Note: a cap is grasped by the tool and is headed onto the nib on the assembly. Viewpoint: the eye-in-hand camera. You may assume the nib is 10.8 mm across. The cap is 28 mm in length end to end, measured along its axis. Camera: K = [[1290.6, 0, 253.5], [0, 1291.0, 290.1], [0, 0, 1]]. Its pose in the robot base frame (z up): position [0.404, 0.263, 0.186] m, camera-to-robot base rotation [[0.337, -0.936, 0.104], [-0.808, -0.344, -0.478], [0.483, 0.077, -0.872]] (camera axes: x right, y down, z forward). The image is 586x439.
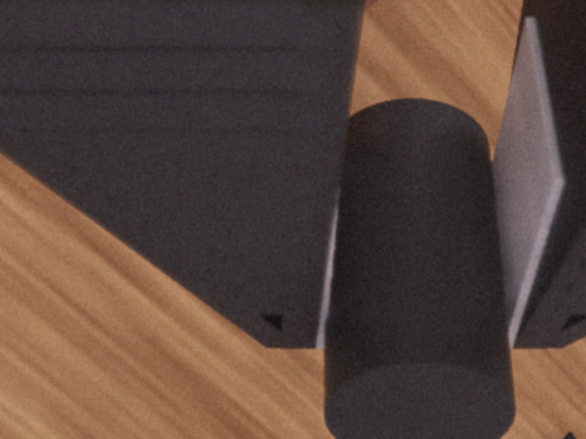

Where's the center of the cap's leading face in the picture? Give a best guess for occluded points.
x=407, y=154
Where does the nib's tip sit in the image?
x=345, y=30
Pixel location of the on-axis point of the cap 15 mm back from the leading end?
x=412, y=282
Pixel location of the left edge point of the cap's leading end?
x=325, y=159
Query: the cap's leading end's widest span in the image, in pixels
164
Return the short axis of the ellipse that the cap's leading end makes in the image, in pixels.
112
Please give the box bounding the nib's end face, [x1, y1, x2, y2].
[329, 18, 361, 42]
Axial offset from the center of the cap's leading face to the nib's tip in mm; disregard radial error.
16.4 mm
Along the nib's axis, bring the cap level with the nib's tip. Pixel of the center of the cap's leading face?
x=395, y=32
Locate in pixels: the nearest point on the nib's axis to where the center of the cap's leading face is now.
x=352, y=153
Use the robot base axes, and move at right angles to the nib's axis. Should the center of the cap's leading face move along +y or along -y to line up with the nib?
+y
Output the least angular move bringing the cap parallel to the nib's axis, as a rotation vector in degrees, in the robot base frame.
[1, 0, 2]
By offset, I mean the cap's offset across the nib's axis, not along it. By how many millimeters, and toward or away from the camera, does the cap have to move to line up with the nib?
0.8 mm toward the camera.
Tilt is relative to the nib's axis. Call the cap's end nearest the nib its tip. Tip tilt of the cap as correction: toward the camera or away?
As correction, the tip should be tilted 2° toward the camera.
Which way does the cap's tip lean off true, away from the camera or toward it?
Away
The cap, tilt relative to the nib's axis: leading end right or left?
Right
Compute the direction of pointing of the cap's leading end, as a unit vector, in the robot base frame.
[0.82, -0.05, -0.57]
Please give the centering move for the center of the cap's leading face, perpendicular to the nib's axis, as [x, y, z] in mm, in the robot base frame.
[-1.6, 4.2, -2.3]
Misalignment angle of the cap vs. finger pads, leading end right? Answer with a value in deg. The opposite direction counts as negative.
2
